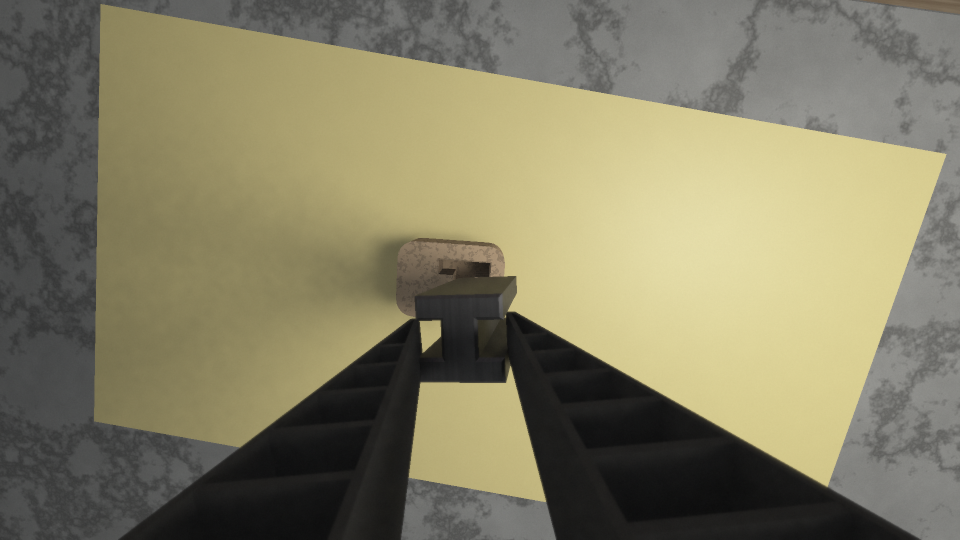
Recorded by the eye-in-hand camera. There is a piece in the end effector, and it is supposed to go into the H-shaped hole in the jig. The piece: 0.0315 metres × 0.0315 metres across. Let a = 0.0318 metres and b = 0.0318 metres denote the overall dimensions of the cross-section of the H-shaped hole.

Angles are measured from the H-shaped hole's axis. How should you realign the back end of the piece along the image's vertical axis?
Tilt it down
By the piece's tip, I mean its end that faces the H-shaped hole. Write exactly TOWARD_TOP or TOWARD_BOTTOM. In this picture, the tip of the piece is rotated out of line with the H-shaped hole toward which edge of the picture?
TOWARD_BOTTOM
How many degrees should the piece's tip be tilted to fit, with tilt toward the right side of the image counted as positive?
-7°
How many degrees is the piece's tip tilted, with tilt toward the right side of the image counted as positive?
7°
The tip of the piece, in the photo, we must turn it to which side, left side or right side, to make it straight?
left
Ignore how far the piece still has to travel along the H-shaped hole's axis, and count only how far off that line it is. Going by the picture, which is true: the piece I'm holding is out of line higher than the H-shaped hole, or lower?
lower
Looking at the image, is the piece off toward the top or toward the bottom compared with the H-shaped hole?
It's off toward the bottom of the image.
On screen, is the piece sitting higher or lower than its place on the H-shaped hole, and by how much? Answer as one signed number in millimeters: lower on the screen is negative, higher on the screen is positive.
-4.2 mm
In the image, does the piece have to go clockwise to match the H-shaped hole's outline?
Yes.
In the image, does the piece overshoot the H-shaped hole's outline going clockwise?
No.
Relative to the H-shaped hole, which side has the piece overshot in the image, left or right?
Right
